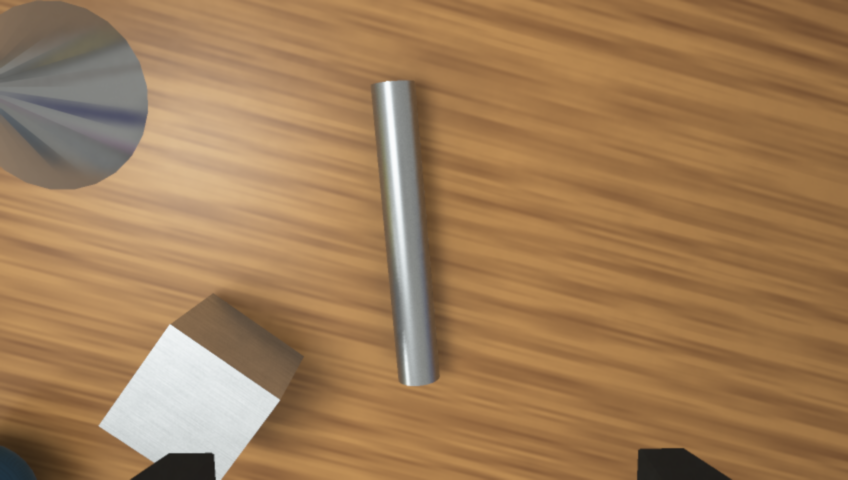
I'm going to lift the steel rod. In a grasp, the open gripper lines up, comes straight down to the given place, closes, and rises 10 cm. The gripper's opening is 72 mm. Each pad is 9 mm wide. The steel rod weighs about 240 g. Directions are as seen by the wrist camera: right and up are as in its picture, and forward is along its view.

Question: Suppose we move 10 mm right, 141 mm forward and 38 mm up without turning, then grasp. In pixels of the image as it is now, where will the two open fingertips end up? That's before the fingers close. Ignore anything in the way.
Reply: [358, 245] and [543, 243]

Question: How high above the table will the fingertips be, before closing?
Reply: 25 mm

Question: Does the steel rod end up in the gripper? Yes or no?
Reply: No
